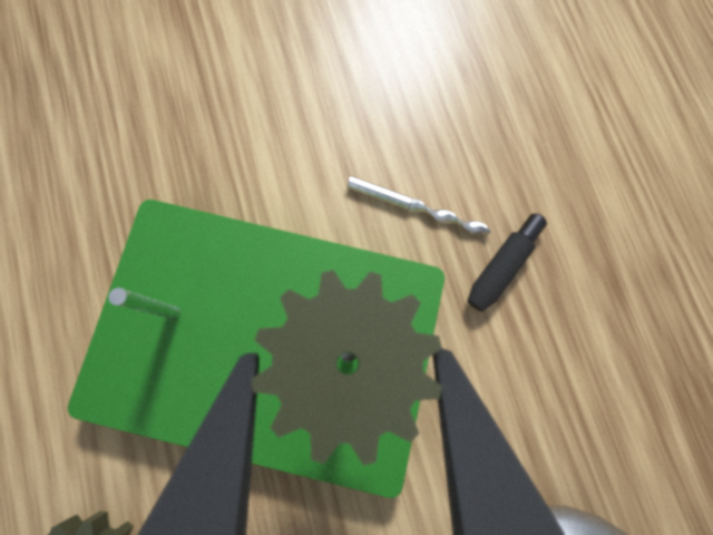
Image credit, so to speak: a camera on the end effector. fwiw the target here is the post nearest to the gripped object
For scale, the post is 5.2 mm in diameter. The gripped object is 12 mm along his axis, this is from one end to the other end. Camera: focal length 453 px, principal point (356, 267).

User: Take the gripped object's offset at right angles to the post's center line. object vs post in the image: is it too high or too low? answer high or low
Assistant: low
